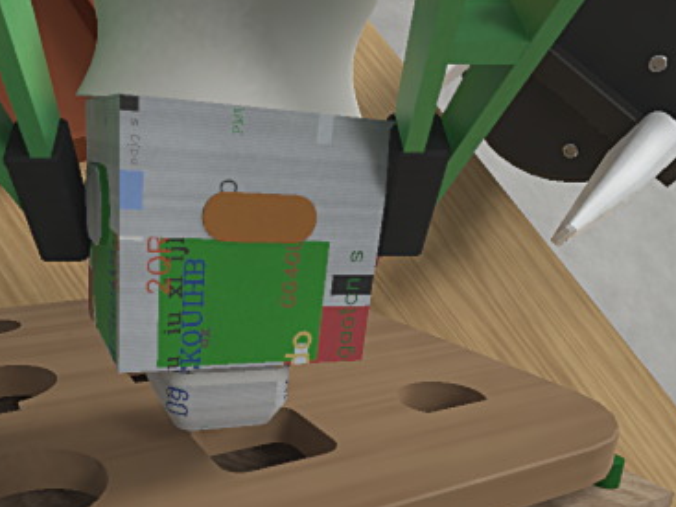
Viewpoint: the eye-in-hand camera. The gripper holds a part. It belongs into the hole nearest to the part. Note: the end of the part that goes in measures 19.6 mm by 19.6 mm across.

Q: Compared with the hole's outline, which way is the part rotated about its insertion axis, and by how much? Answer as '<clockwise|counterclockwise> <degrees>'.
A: clockwise 4

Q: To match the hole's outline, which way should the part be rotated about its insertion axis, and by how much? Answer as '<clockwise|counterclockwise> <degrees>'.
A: counterclockwise 4

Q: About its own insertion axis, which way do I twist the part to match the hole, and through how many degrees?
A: Counterclockwise, through 4 degrees.

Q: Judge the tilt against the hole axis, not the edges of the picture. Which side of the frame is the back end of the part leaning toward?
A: Right

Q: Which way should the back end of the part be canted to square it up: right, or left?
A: It should be canted left.

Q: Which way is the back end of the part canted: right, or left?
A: It's canted right.

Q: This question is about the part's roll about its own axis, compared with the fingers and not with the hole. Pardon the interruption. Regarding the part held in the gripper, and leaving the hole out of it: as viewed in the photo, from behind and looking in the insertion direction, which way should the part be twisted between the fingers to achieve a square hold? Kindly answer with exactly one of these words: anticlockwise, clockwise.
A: clockwise

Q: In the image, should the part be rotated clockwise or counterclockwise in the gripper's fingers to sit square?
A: clockwise

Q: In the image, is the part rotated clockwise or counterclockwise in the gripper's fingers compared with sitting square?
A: counterclockwise

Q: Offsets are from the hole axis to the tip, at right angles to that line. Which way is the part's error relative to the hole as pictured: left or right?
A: Left

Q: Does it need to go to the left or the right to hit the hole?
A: right
